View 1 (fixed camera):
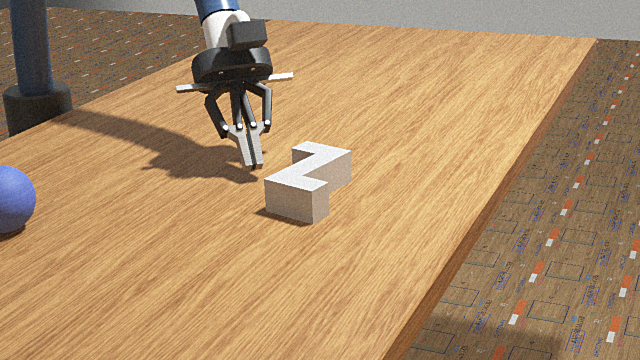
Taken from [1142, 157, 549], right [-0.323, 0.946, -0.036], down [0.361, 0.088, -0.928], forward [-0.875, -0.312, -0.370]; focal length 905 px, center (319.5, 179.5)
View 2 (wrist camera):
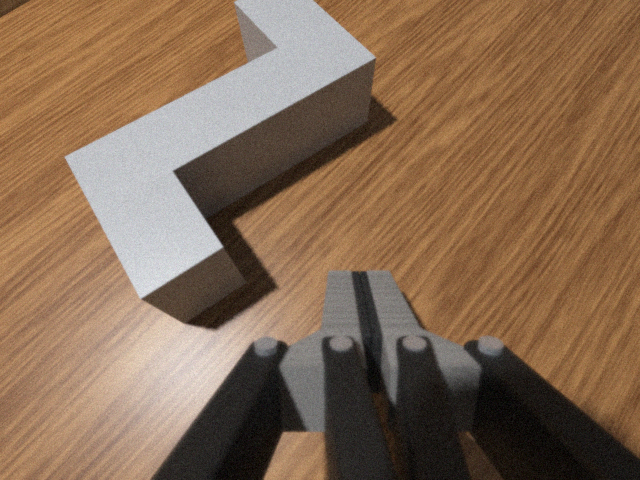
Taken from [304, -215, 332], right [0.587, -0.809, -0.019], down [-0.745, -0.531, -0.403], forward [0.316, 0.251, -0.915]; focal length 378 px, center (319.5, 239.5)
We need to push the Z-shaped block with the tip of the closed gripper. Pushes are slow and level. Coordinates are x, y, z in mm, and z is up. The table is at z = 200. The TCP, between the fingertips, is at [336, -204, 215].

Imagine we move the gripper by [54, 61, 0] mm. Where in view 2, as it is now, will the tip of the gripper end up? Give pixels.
[306, 101]

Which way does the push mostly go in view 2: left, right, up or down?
up

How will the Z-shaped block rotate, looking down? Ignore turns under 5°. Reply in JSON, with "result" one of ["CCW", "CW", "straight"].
{"result": "CCW"}
